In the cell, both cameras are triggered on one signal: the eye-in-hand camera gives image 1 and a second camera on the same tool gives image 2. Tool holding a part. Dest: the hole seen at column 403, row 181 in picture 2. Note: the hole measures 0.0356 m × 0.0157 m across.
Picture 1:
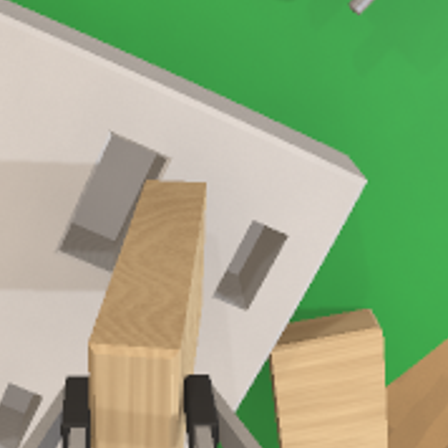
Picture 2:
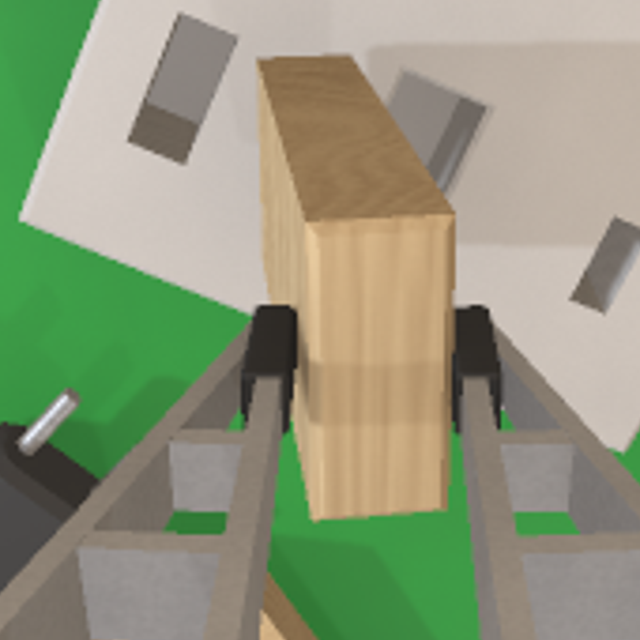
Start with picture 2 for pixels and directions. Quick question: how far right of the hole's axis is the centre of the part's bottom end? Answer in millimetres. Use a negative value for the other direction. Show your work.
Tip at (304, 158), hole at (403, 181)
Gap along the axis ≈ 7.8 mm
Pushed straight in, it lands at (305, 144)
Its miss has a component of 95.3 px left
Scale that way ≈ 5.81 px/mm
Offset = 95.3 / 5.81 = 16.4 mm
Answer: -16.4

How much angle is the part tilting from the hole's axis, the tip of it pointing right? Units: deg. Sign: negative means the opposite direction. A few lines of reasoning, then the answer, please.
Tip at (304, 158)
50 mm back along its center line: (344, 270)
If it were straight, that would be at (297, 285)
The difference has a component of 47.5 px right
At about 7.88 px/mm, that's 47.5 / 7.88 = 6.0 mm
Its back end leans asin(6.0 / 50) = 7° that way, so its tip points left
Answer: -7

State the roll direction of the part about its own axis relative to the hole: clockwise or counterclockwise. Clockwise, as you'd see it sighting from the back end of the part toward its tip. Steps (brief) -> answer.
Across its tip, its midline runs from (266, 160) to (343, 156)
Matched to the hole, that would run from (269, 145) to (340, 172)
So it's rolled about 24° counterclockwise
Answer: counterclockwise

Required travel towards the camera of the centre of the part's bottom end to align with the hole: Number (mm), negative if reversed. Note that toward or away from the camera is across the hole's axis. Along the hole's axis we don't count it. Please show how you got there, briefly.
Picture 2: tip at (304, 158), hole at (403, 181)
Picture 1: tip at (175, 243), hole at (111, 207)
Let g be the gap along the axis, d the offset away from picture 2's camera, and s the offset to the right in picture 2
s ≈ -16.4 mm
In picture 2 it looks -6.4 mm out along the axis: 0.34 g + 0.93 d + 0.1 s = -6.4
In picture 1 it looks 7.3 mm out along the axis: 0.34 g - 0.93 d + 0.16 s = 7.3
Solving: g = 7.6 mm, d = -7.9 mm
Answer: -7.9
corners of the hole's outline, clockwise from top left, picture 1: (111, 135), (166, 160), (111, 274), (58, 252)
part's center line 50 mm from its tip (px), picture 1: (153, 343)
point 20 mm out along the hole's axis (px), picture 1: (108, 235)
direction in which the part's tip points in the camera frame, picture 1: [0.13, -0.34, 0.93]
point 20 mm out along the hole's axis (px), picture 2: (410, 224)
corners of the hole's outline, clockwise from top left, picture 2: (404, 73), (488, 108), (401, 284), (321, 251)
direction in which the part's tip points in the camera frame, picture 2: [-0.12, -0.25, 0.96]
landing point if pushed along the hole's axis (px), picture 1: (174, 232)
